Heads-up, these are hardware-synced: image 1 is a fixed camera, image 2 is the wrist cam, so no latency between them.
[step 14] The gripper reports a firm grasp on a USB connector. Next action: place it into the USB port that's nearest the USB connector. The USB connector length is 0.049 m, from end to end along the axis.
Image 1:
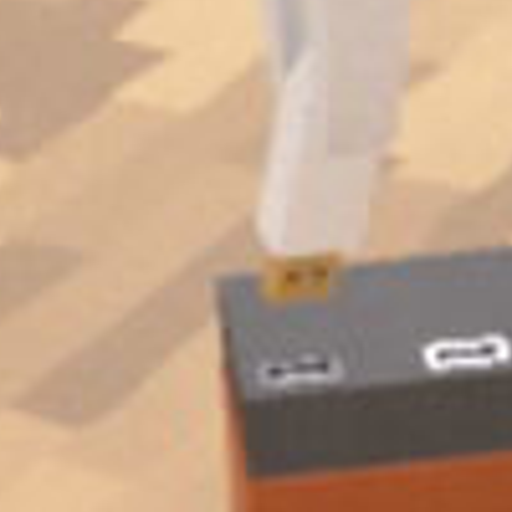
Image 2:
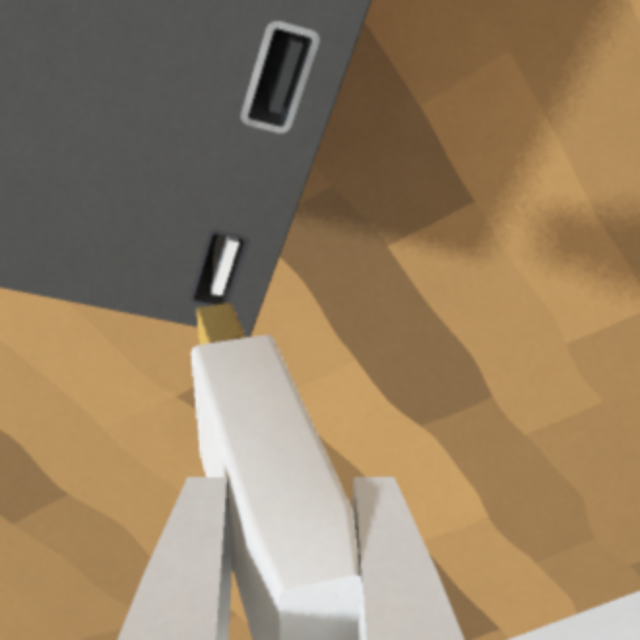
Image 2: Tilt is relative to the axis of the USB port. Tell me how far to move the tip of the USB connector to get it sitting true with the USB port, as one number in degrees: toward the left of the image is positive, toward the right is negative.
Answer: -11.5°
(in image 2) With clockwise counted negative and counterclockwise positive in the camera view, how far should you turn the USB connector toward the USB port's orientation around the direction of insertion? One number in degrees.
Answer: -16.8°
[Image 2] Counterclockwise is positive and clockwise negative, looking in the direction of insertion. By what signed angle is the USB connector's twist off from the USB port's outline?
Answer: +16.8°
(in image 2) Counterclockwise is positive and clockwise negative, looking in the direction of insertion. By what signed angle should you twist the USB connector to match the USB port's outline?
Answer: -16.8°
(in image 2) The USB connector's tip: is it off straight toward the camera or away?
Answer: Away, by 9.9°.
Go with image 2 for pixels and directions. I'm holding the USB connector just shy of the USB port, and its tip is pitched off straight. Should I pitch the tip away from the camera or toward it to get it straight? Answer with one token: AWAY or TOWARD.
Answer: TOWARD
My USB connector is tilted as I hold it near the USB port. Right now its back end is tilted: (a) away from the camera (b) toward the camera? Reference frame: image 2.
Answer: b
